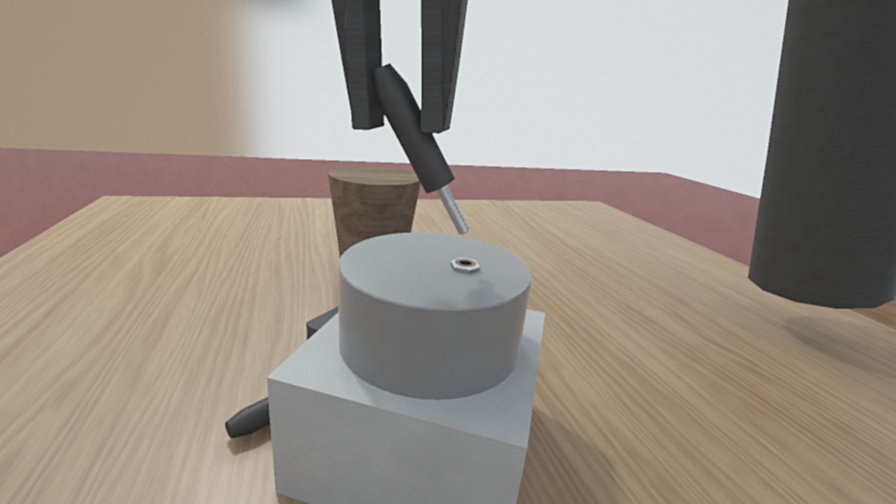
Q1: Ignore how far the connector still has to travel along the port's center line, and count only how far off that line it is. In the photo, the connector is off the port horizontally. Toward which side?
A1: The left side
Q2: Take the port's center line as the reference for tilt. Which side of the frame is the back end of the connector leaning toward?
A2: Left
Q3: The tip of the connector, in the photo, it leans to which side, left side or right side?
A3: right
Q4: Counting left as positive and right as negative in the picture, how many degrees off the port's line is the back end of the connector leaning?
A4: 32°
